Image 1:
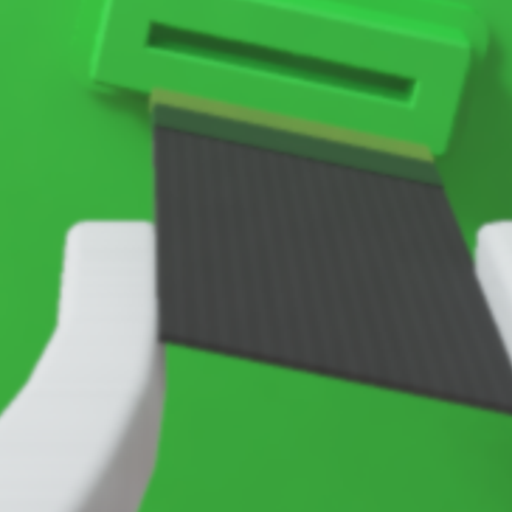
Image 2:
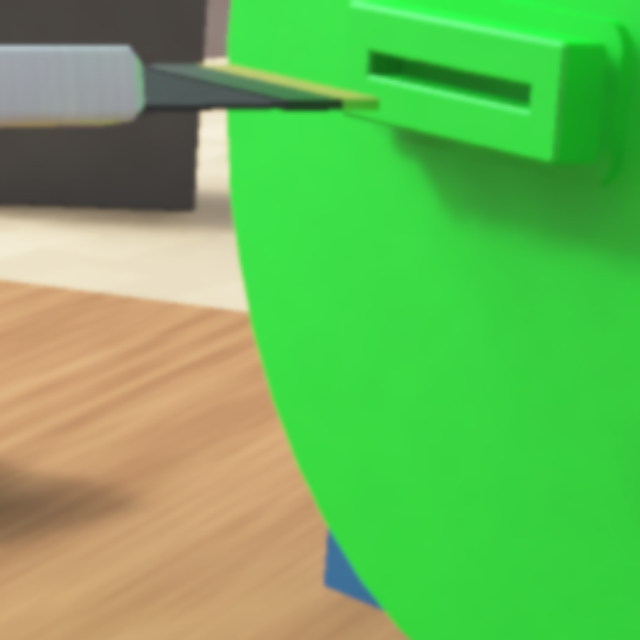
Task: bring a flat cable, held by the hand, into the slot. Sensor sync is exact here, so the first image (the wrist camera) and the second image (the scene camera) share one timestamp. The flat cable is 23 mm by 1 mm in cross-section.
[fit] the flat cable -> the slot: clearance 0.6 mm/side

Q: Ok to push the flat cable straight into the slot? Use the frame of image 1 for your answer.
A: Yes. It's lined up and straight, so slide it straight in.
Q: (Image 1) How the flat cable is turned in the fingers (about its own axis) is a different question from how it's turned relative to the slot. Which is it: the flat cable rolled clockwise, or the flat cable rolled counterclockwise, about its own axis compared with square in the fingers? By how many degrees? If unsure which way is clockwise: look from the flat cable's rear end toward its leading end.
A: clockwise, 13°
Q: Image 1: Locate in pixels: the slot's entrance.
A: (282, 64)
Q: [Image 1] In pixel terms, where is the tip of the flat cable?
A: (289, 122)
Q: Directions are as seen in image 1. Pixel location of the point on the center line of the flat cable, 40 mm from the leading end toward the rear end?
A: (333, 313)
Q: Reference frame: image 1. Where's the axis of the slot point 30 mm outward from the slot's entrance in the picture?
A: (306, 173)
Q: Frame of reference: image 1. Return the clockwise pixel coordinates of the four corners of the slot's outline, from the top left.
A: (152, 24), (416, 81), (410, 104), (146, 47)
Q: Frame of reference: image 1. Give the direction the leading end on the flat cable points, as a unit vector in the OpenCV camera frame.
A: [-0.01, -0.20, 0.98]
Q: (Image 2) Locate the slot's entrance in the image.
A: (446, 80)
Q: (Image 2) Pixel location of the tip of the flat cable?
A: (302, 86)
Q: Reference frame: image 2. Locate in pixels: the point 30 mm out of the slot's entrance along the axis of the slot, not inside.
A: (177, 83)
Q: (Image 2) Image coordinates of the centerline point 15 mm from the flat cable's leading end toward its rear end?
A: (164, 88)
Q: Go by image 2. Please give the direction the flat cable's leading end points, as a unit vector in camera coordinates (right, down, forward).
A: [0.80, -0.12, 0.59]
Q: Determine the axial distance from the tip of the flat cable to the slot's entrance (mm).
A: 16 mm
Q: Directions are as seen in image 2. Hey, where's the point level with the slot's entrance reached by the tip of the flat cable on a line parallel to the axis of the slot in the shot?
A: (443, 84)
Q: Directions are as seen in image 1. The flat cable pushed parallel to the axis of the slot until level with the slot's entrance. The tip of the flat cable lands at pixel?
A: (277, 68)
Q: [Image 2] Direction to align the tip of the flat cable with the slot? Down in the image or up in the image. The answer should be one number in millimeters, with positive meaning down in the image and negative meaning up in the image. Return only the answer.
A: 0
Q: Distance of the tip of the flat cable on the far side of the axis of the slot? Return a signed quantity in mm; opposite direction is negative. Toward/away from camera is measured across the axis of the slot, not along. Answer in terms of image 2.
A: 0
